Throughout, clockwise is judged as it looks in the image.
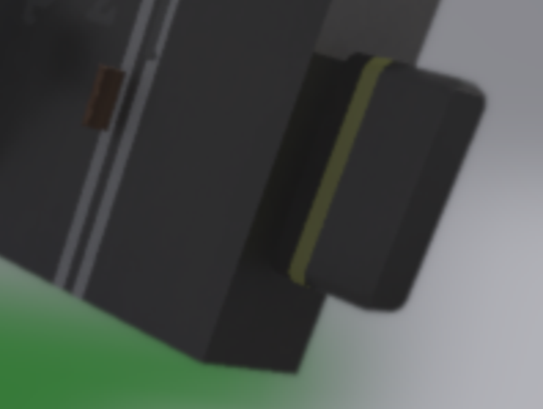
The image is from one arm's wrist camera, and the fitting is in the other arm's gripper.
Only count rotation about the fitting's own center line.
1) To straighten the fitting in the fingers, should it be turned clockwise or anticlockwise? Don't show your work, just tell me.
Clockwise
